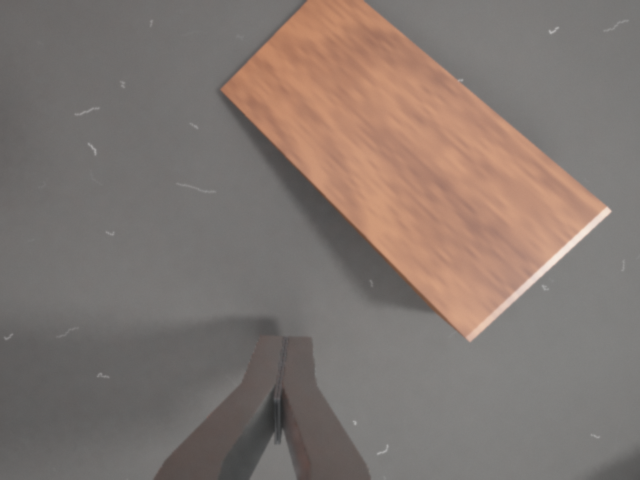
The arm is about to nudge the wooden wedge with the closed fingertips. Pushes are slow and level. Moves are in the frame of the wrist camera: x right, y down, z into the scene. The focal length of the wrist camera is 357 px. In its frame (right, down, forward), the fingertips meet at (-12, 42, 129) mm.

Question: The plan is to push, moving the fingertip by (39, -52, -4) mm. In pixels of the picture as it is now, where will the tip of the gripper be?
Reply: (397, 213)

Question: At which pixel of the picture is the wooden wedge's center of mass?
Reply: (423, 181)

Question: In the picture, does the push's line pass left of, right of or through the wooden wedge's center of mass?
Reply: Through it

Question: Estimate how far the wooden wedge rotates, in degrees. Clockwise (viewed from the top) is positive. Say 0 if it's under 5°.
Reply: 0

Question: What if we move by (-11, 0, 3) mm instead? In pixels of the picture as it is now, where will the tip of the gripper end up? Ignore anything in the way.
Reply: (256, 354)

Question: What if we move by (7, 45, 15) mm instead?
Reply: (306, 456)

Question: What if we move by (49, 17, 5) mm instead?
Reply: (416, 397)
